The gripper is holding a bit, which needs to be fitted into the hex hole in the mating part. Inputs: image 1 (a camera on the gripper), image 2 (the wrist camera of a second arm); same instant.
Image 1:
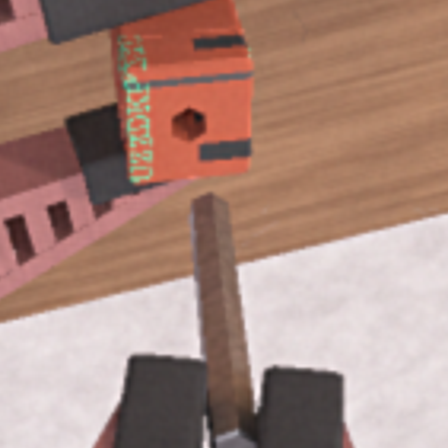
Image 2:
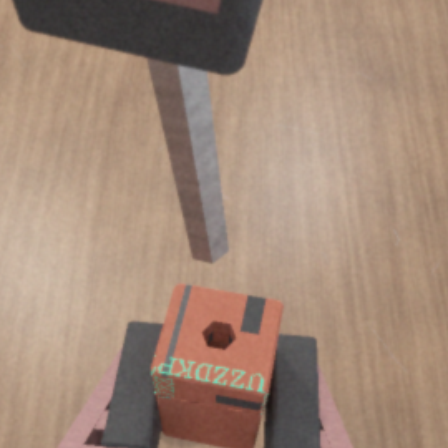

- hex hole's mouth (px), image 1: [189, 125]
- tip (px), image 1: [208, 209]
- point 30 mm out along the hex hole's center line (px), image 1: [226, 291]
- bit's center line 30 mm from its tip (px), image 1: [228, 390]
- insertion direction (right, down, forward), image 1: [-0.12, -0.78, 0.62]
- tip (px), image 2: [209, 248]
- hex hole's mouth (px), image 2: [219, 335]
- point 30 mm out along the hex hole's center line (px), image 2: [227, 163]
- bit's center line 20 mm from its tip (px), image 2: [181, 89]
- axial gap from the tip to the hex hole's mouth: 18.3 mm
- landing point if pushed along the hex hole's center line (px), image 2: [207, 334]
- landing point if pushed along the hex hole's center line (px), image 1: [187, 114]

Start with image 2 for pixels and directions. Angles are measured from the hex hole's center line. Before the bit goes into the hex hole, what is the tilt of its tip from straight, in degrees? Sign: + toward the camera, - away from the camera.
-4°

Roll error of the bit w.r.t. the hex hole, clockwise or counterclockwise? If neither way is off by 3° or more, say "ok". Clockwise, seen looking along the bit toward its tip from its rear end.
clockwise

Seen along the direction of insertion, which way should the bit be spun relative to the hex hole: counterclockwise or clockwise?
It should be spun counterclockwise.

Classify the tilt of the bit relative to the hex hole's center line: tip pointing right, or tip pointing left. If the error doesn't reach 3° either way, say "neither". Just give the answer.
right

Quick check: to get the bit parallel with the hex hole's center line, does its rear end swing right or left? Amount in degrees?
right, 7°
